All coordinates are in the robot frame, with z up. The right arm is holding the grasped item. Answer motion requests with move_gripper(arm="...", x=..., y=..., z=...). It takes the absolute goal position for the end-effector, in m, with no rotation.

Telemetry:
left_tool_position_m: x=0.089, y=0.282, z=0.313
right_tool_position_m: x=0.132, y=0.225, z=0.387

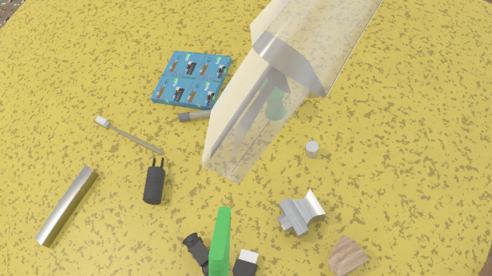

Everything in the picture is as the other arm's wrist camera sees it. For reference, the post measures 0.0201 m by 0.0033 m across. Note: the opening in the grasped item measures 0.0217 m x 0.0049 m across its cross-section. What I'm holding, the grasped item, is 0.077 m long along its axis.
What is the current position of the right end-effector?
x=0.132, y=0.225, z=0.387
